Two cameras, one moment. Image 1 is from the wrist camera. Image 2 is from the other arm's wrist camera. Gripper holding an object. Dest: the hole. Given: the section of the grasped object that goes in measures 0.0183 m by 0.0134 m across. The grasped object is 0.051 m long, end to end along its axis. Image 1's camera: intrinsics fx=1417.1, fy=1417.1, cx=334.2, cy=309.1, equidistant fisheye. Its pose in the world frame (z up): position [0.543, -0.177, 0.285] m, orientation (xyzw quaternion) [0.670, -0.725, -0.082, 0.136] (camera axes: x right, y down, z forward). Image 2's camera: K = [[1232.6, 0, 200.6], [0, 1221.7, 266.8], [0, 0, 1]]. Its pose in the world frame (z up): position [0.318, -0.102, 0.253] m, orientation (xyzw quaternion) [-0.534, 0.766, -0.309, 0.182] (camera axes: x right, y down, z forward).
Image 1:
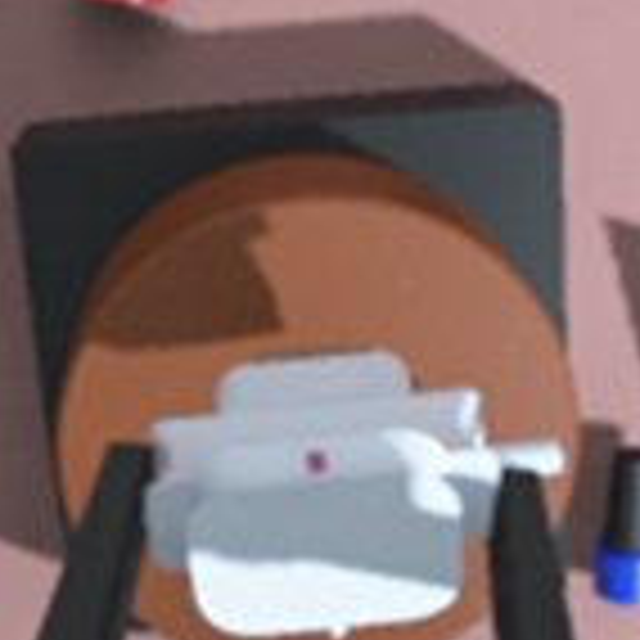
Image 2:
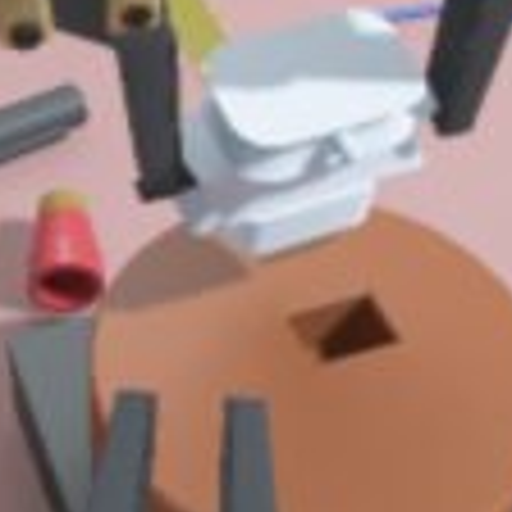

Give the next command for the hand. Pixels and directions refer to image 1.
Tilt the object's back end 4 degrees to the right and 8 degrees nearer to the camera, pivoting on its tip. Turn it 2 degrees clockwise, as seen from its back end. Move the object 5.1 mm to the right and 16.8 mm further from the camera. Then slide it straight in.

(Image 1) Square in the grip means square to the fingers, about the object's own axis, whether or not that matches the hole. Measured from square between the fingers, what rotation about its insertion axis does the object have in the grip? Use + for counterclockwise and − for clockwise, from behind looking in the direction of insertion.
9°

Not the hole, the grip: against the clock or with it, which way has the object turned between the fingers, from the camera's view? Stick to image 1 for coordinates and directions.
against

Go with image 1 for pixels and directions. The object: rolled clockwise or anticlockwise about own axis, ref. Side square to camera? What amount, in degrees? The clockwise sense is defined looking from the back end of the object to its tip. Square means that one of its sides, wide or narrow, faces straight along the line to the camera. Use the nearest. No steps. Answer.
2 degrees anticlockwise
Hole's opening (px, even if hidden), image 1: [359, 426]
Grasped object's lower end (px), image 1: [312, 364]
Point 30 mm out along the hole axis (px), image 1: [380, 501]
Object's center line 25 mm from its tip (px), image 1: [318, 448]
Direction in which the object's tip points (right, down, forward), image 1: [-0.05, -0.44, 0.89]
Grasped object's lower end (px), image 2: [279, 245]
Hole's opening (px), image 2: [341, 326]
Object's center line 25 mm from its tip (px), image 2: [295, 170]
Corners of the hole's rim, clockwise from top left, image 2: [285, 313], [367, 291], [397, 339], [313, 363]
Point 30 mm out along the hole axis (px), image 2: [363, 223]
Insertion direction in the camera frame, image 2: [-0.05, 0.67, 0.74]
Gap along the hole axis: 10.6 mm
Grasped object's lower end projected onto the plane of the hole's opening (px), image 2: [274, 280]
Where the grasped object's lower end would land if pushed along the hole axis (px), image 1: [307, 343]

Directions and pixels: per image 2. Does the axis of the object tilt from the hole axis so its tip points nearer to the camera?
No
